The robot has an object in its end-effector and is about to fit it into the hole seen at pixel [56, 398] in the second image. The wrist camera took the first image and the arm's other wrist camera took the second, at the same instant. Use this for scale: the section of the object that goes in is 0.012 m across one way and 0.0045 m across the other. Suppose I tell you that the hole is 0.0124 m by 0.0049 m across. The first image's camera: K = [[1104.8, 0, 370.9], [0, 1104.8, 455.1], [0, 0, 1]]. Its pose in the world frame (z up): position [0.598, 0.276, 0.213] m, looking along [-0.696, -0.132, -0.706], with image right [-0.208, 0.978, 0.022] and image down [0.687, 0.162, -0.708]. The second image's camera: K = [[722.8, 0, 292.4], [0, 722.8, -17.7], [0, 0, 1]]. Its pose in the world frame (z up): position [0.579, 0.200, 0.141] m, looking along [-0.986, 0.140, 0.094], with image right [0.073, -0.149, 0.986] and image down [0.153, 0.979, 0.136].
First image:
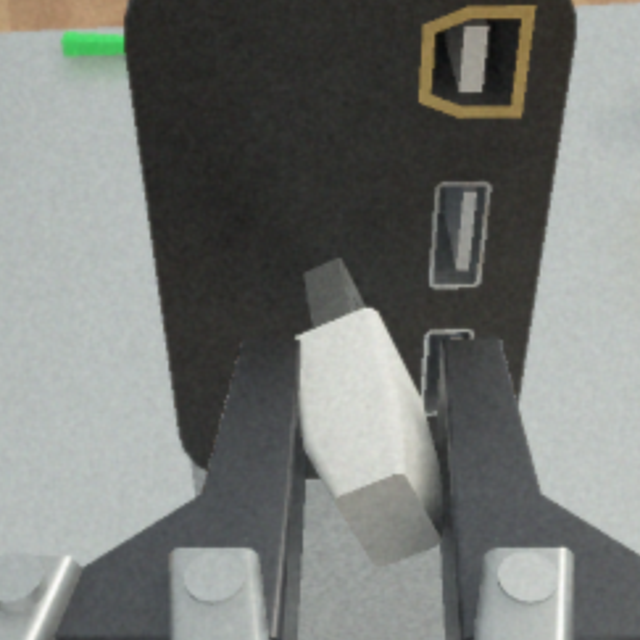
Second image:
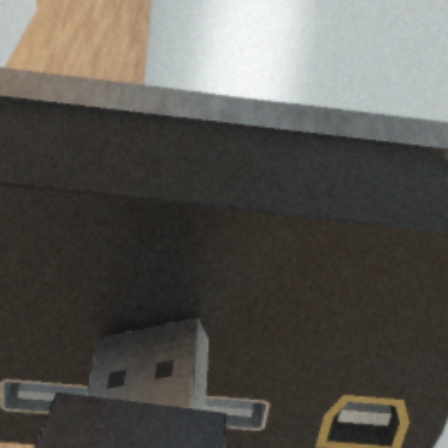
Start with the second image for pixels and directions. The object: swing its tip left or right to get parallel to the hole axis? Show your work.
Tip at (153, 338)
10 mm back along its center line: (142, 427)
If it were straight, that would be at (138, 423)
The difference has a component of 4.5 px right
At about 9.82 px/mm, that's 4.5 / 9.82 = 0.5 mm
Its tail end leans asin(0.5 / 10) = 3° that way, so its tip points left
So: Right
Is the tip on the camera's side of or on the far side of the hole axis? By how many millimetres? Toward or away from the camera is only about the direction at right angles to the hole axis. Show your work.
The second image: tip at (153, 338), hole at (56, 398)
The first image: tip at (342, 305), hole at (446, 373)
Let g be the gap along the axis, d the offset away from the second image's camera, and s the offset to the right in the second image
s ≈ 9.4 mm
In the second image it looks -7.5 mm out along the axis: 0.83 g + 0.56 d - 0.03 s = -7.5
In the first image it looks -9.8 mm across the axis (right is positive): 0.95 d + 0.3 s = -9.8
Solving: g = 0.3 mm, d = -13.3 mm
So: Camera's side, 13.3 mm
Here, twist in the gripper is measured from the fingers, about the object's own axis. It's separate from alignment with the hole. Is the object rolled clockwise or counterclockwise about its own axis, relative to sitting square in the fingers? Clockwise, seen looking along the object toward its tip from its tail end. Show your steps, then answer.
Across its tip, its midline runs from (103, 348) to (203, 327)
Square in the fingers, that would run from (99, 335) to (205, 340)
So it's rolled about 22° counterclockwise
So: Counterclockwise
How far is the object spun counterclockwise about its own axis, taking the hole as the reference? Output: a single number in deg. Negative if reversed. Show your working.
Across its tip, its midline runs from (103, 348) to (203, 327)
Matched to the hole, that would run from (99, 335) to (205, 341)
So it's rolled about 23° counterclockwise
So: +23
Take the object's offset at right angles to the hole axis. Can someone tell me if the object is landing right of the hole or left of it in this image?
It's landing right of it.
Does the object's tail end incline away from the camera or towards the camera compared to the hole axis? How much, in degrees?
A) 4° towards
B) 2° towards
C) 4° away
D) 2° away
C
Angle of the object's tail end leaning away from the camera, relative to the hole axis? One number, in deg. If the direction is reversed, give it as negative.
+4
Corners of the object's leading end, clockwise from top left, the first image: (301, 272), (340, 255), (381, 336), (344, 351)
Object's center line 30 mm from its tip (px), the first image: (383, 496)
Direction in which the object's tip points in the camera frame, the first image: [-0.14, -0.67, 0.73]
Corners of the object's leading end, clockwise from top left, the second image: (96, 336), (198, 315), (209, 339), (110, 359)
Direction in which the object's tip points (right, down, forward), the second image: [-0.06, -0.49, 0.87]
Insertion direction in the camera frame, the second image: [-0.03, -0.42, 0.91]
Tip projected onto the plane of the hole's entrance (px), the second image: (153, 335)
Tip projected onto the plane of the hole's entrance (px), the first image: (342, 303)
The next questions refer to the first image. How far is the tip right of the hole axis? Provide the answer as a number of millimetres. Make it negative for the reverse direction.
-10.6
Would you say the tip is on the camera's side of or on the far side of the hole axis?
Camera's side
